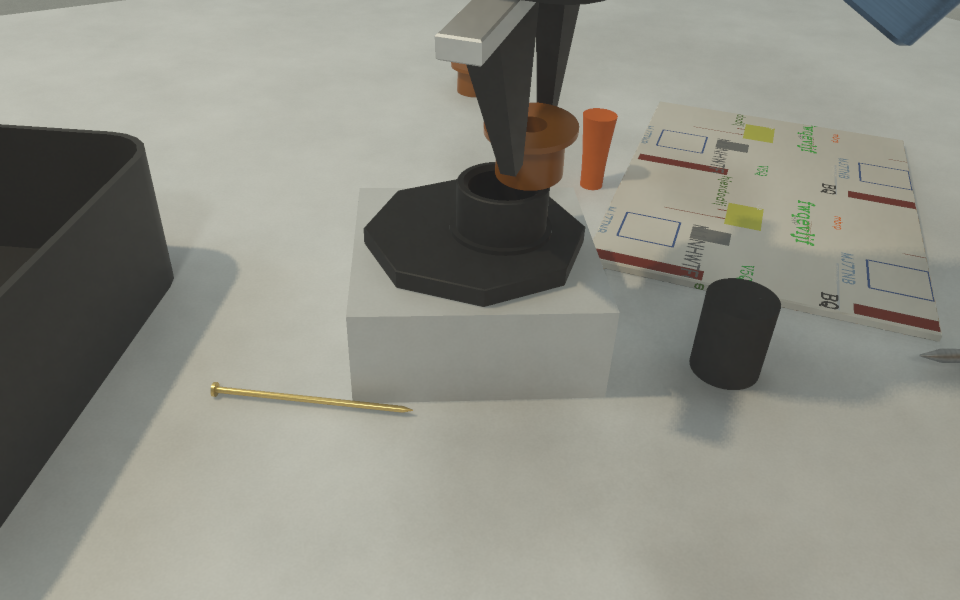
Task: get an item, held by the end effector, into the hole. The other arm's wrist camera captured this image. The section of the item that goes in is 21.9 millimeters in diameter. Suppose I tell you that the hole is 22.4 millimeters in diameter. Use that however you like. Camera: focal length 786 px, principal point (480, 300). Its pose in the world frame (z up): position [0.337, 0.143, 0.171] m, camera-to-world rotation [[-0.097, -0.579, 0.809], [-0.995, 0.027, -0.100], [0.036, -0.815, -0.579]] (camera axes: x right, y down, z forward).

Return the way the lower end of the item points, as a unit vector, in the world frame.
[0.09, -0.05, -0.99]

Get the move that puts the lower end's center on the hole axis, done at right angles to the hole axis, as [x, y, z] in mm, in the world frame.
[-4.0, 8.7, 0.0]

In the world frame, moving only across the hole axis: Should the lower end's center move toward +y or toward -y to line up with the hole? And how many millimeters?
9 mm +y

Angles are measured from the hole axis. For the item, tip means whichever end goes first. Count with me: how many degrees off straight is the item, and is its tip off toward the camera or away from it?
6 degrees, away from the camera.

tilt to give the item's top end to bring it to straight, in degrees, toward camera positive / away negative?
-6°

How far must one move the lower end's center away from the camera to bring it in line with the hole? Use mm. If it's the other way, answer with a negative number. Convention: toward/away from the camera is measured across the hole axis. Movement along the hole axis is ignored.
-5

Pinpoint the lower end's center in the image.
(529, 172)

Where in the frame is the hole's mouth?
(503, 181)

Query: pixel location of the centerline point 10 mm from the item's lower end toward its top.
(530, 144)

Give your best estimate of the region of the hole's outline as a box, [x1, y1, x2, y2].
[468, 166, 538, 198]

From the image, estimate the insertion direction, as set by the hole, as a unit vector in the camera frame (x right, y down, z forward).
[-0.04, 0.81, 0.58]

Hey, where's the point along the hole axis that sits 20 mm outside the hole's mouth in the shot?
(507, 121)

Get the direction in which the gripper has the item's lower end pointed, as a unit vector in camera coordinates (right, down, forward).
[0.00, 0.76, 0.65]

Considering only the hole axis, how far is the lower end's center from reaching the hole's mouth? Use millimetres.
1 mm

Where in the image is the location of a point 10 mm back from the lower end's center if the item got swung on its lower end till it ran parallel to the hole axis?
(531, 143)

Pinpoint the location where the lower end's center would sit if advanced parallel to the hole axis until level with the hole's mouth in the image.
(528, 175)
